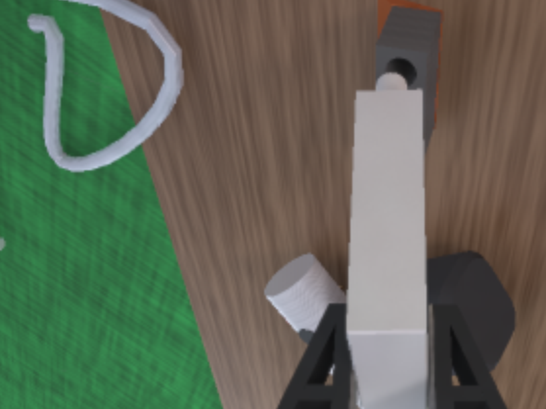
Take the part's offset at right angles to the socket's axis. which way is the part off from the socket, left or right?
left
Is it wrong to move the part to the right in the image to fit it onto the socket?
No
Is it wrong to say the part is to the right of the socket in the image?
Yes
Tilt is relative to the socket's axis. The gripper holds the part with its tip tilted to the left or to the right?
The tip is tilted to the left.
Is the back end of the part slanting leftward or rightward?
It slants rightward.
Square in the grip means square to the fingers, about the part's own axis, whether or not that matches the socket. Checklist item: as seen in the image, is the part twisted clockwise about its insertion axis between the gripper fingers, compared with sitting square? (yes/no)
No
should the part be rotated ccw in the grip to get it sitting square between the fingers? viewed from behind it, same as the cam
no
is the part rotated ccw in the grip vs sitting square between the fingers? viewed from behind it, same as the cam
yes
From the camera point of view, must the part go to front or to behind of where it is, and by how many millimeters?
To behind, 2 mm
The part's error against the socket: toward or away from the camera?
Toward
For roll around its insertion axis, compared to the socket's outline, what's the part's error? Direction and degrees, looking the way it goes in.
Counterclockwise 3°
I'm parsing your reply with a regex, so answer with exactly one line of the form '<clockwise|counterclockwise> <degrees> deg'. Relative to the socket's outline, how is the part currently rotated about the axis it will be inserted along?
counterclockwise 3 deg
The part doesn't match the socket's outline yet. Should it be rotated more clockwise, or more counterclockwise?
It should be rotated more clockwise.
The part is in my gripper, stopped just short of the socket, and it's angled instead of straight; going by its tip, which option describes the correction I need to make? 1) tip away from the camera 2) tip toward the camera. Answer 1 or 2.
1
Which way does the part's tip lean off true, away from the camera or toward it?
Toward
